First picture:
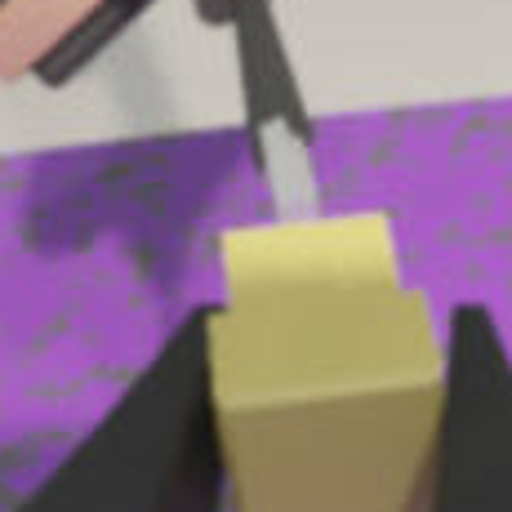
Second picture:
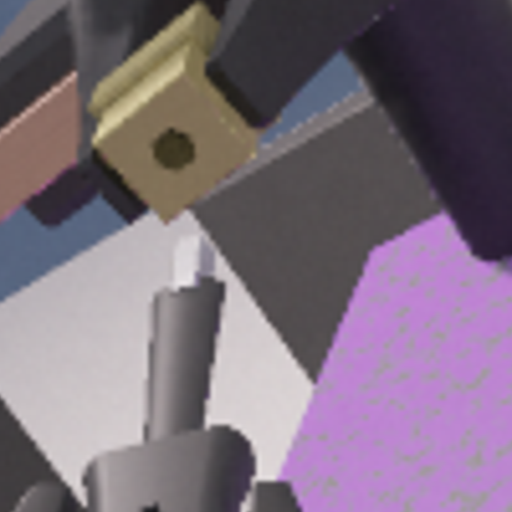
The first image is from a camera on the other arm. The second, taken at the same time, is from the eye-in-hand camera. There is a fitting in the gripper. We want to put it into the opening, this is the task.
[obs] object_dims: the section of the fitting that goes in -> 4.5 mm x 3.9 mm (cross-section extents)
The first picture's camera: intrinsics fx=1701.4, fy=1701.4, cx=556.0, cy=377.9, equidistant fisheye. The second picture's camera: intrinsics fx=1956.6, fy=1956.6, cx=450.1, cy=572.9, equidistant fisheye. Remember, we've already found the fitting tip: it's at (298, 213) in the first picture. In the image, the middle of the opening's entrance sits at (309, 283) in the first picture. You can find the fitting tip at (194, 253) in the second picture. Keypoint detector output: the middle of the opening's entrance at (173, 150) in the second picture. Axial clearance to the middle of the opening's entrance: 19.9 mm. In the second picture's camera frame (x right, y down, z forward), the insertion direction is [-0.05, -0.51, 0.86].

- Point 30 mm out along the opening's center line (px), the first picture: (284, 109)
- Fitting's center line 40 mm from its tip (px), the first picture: (255, 28)
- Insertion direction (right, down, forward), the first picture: [0.20, 0.61, -0.76]
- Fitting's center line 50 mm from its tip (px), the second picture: (169, 466)
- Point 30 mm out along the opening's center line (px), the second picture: (147, 248)
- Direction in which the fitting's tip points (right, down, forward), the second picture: [-0.08, -0.48, 0.87]
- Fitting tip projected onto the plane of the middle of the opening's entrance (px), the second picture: (207, 189)
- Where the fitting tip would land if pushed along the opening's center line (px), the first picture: (316, 337)
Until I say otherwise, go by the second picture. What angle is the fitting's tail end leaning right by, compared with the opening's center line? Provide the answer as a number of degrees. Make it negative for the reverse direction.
1
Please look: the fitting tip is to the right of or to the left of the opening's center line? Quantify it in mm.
Right, 4.6 mm
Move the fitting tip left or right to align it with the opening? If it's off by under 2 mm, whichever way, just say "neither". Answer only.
Left
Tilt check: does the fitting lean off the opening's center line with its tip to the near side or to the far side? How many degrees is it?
Far side, 2 degrees
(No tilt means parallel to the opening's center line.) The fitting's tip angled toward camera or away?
away
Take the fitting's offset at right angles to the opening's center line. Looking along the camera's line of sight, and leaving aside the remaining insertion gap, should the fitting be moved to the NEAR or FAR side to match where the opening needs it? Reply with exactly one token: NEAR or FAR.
NEAR
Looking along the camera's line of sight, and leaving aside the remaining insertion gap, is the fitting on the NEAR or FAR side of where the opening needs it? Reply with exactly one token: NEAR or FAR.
FAR
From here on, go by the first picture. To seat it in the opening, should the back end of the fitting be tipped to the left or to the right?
right
